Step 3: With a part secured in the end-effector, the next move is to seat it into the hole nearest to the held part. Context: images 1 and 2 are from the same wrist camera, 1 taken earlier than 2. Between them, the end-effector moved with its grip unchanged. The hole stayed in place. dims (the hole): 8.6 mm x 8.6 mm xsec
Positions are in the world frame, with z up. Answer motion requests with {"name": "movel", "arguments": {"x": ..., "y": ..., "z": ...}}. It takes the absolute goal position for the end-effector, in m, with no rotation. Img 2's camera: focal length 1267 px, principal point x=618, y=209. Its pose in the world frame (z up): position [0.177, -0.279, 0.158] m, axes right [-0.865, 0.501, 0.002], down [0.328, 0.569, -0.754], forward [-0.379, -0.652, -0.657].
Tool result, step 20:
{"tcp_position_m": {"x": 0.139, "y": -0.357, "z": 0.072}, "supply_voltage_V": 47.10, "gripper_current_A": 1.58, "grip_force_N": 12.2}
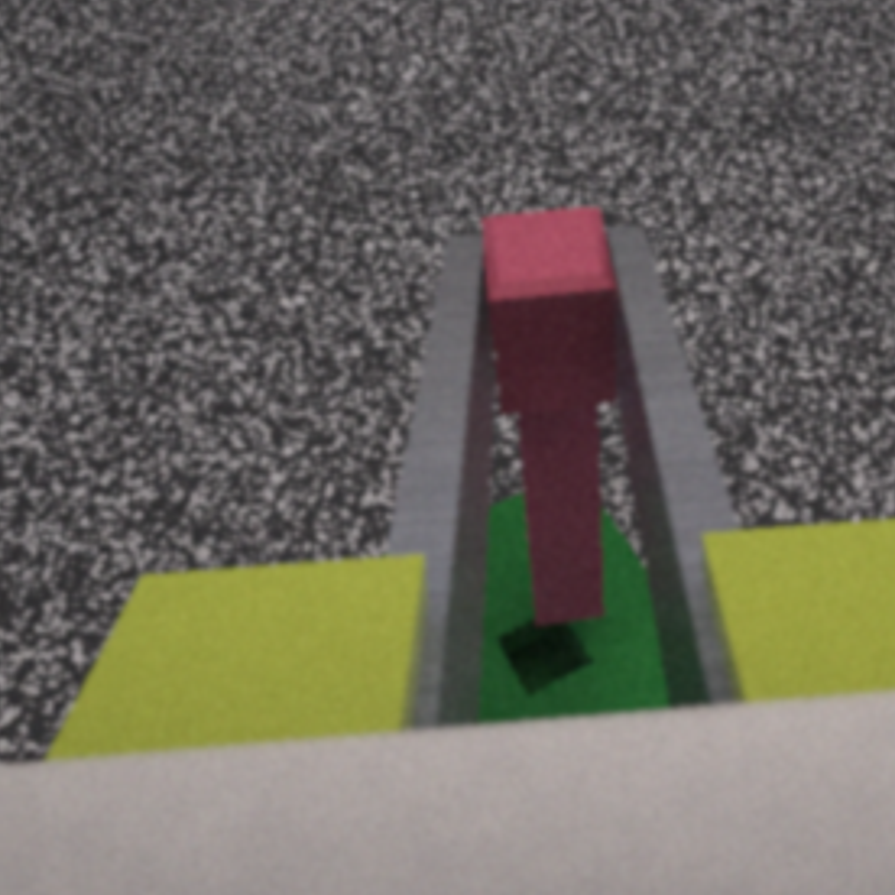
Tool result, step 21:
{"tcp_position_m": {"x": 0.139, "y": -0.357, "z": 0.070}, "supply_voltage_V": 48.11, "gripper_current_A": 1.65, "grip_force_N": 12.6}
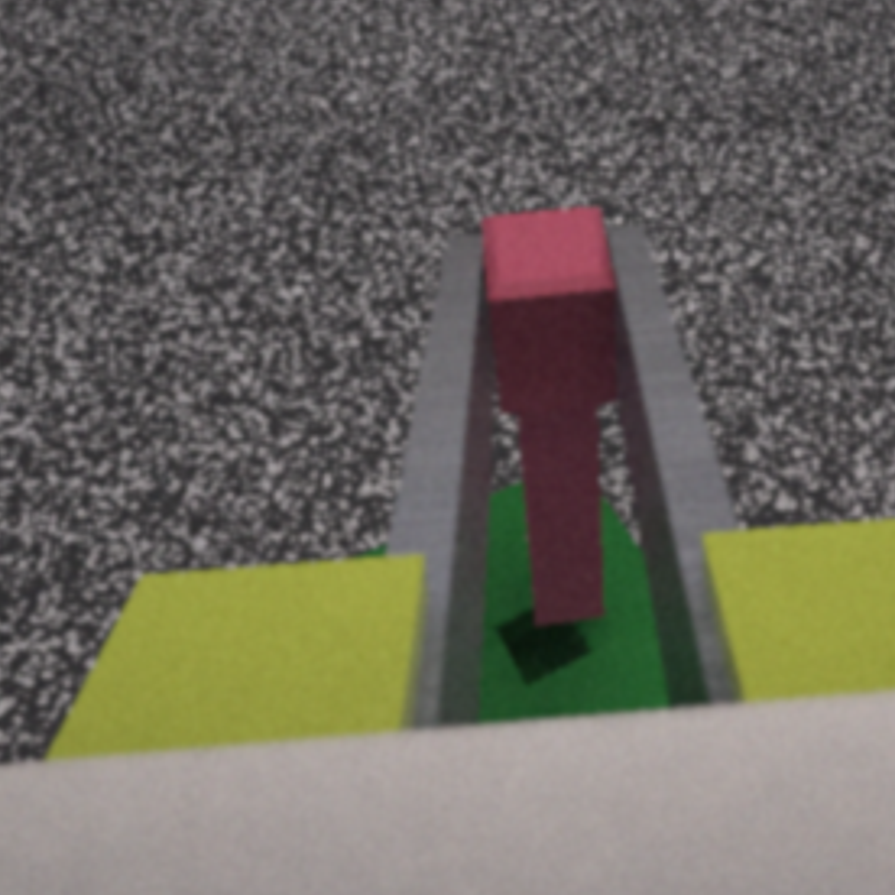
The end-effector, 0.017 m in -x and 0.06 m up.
{"name": "movel", "arguments": {"x": 0.122, "y": -0.357, "z": 0.130}}
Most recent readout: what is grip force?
12.6 N
